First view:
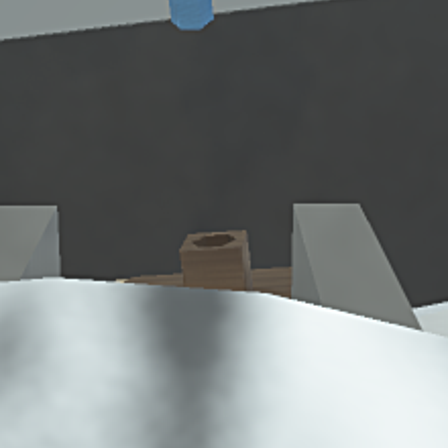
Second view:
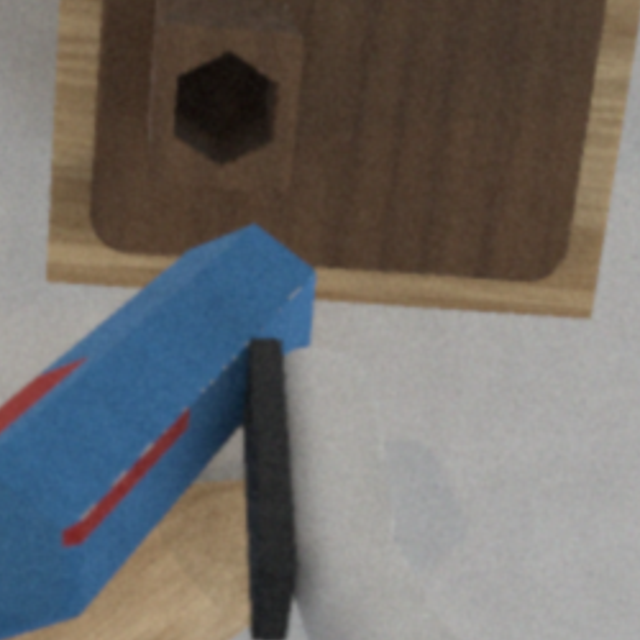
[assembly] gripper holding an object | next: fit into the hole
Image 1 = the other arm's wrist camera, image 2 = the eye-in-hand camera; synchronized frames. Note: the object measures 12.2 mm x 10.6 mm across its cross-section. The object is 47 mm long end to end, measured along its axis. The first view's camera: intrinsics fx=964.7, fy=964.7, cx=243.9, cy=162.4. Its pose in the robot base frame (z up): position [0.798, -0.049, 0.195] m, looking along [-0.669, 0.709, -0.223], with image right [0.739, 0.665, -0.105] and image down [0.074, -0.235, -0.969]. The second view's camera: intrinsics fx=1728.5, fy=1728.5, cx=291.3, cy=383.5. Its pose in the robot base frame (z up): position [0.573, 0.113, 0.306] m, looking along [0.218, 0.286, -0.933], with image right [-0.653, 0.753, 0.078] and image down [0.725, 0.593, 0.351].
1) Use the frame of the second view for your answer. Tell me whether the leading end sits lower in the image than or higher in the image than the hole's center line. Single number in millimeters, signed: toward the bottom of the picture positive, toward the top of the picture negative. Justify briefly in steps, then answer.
Leading end at [253, 294], hole at [225, 109]
Gap along the axis ≈ 65.8 mm
Pushed straight in, it lands at [220, 121]
Its miss has a component of 12.0 px toward the bottom of the picture
Scale that way ≈ 8.59 px/mm
Offset = 12.0 / 8.59 = 1.4 mm
Final answer: +1.4
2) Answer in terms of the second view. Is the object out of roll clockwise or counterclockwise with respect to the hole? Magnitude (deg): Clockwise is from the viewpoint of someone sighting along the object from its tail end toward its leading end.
1° counterclockwise
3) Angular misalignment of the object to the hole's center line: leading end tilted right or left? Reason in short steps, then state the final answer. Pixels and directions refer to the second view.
Leading end at [253, 294]
30 mm back along its center line: [107, 437]
If it were straight, that would be at [279, 436]
The difference has a component of 171.8 px left
At about 15.6 px/mm, that's 171.8 / 15.6 = 11.0 mm
Its tail end leans asin(11.0 / 30) = 22° that way, so its leading end points right
Final answer: Right
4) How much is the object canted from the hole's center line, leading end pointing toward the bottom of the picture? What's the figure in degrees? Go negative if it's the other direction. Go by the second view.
-1
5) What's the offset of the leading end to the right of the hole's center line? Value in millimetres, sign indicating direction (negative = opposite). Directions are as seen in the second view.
-0.6
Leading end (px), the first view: [192, 22]
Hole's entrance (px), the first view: [213, 240]
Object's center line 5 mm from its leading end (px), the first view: [190, 6]
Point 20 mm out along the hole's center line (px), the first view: [206, 176]
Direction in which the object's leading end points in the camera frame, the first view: [0.08, 0.82, 0.57]
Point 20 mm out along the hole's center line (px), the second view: [233, 148]
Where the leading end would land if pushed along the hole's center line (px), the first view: [218, 240]
